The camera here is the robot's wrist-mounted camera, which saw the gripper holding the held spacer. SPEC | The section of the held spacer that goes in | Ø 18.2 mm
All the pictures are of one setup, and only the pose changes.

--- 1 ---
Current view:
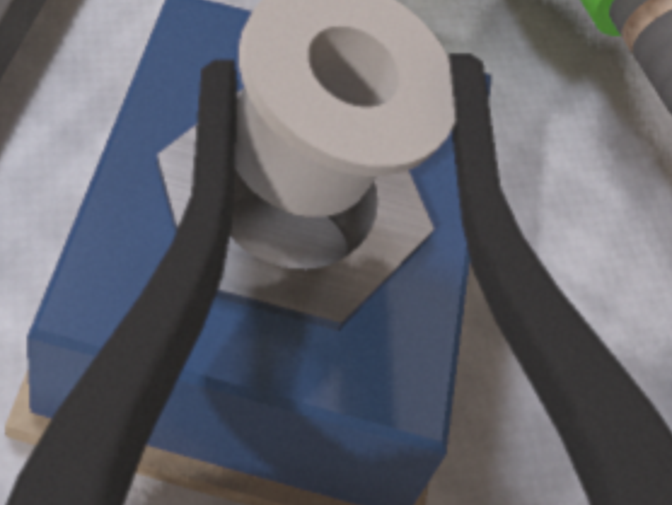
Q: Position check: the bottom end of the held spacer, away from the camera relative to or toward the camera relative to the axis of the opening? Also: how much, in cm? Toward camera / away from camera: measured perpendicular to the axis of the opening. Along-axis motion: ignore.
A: Toward, 0.24 cm
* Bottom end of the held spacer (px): [300, 146]
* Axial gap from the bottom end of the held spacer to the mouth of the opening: 1.31 cm

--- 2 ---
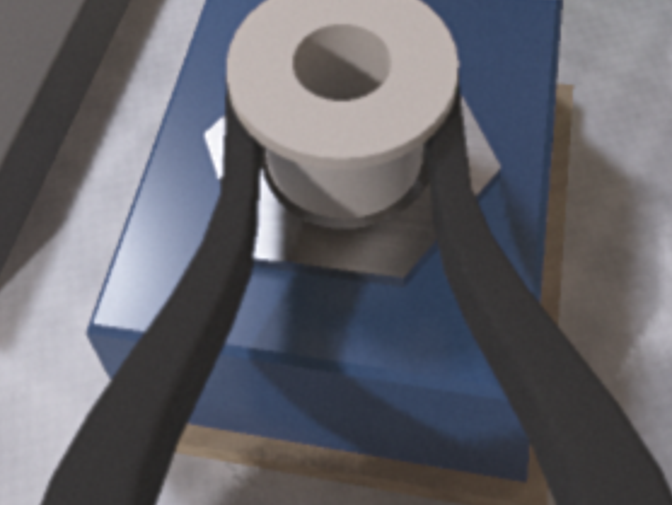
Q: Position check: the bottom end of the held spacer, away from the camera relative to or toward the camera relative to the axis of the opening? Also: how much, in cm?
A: Toward, 0.18 cm
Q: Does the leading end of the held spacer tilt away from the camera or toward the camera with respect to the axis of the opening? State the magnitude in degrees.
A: Away, 1 deg
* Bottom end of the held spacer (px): [344, 150]
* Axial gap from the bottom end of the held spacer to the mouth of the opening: 0.27 cm

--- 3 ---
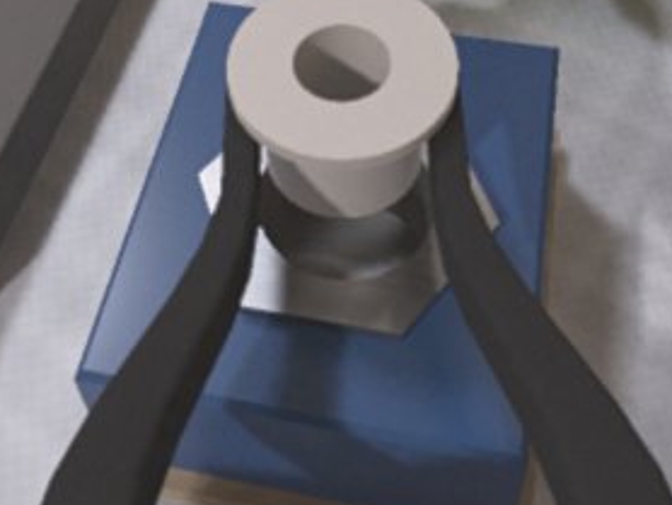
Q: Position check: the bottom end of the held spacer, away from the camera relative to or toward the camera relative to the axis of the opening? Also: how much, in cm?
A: Away, 0.31 cm
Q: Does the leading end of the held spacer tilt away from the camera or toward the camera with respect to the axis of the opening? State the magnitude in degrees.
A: 0 deg
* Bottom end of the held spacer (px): [344, 149]
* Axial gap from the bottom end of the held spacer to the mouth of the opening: 0.54 cm

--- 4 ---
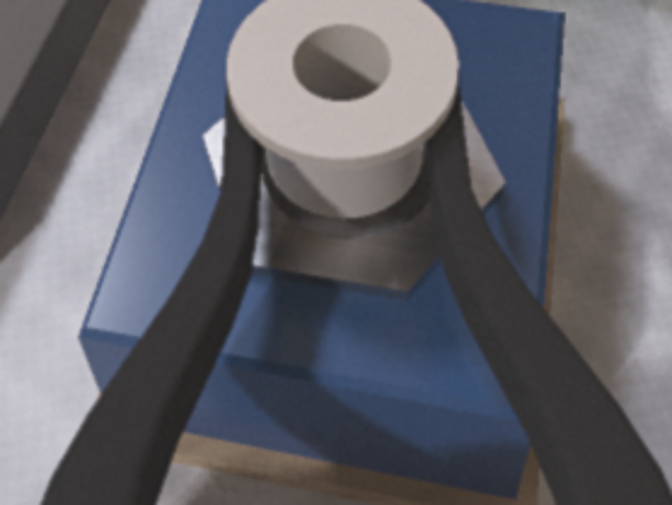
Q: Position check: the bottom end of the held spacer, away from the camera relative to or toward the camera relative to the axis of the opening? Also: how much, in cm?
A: Away, 0.01 cm
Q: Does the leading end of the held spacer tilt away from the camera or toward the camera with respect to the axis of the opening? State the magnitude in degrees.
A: 0 deg
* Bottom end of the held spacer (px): [344, 149]
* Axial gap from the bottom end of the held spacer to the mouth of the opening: 0.16 cm

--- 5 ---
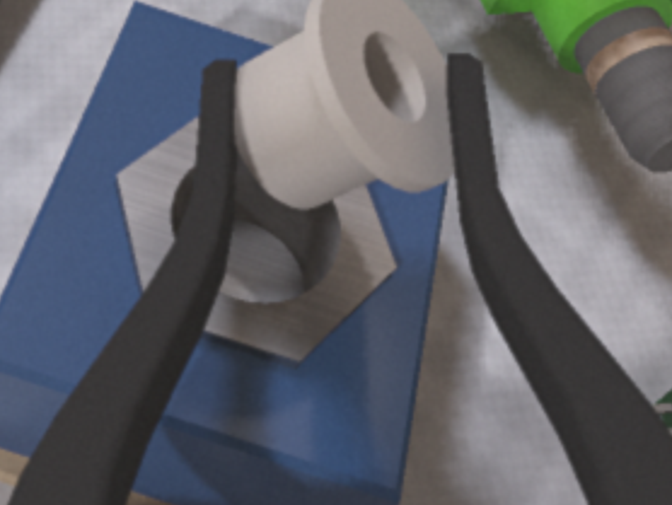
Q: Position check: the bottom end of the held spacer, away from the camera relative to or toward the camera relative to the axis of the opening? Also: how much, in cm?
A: Away, 0.29 cm
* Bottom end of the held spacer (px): [284, 132]
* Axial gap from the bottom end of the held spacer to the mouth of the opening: 1.47 cm
